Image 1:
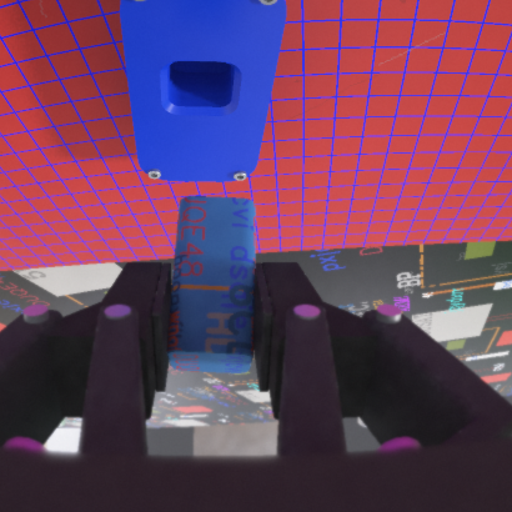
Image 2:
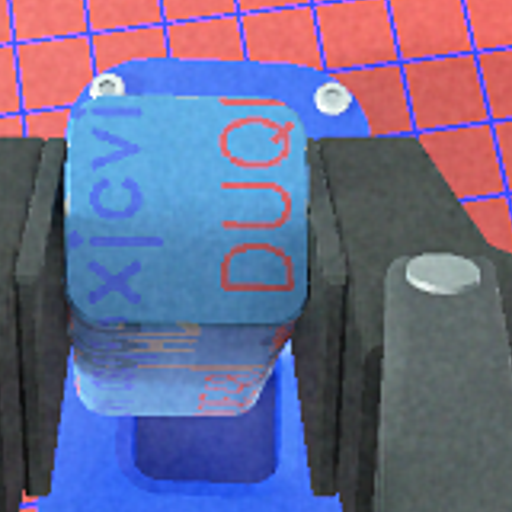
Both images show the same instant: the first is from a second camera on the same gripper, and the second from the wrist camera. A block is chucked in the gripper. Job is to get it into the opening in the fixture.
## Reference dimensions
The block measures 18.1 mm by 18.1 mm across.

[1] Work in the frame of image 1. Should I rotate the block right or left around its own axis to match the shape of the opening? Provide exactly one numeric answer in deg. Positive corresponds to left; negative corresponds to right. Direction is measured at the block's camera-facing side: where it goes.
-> -2

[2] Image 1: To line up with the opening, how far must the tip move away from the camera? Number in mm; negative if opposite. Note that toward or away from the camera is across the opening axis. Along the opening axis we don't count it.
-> 0

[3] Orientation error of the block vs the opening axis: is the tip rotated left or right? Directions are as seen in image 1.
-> right

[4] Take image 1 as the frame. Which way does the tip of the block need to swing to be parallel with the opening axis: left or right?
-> left

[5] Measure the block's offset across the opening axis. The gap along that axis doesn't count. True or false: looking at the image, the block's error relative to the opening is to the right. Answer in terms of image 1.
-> True

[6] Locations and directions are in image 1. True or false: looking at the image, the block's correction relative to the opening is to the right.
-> False
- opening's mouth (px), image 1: (200, 89)
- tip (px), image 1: (217, 215)
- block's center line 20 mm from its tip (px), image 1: (213, 291)
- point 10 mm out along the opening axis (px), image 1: (199, 114)
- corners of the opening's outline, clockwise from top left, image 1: (166, 65), (235, 67), (230, 112), (168, 110)
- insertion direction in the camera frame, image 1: [0.00, -0.92, 0.38]
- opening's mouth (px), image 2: (207, 404)
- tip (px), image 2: (168, 325)
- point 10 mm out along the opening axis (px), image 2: (209, 389)
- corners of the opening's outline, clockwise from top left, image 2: (137, 328), (284, 334), (281, 483), (129, 476)
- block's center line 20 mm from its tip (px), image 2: (177, 270)
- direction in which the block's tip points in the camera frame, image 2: [-0.05, 0.32, 0.95]
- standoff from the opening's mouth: 43 mm
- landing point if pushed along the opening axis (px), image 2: (171, 404)
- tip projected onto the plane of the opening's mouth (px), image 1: (216, 89)
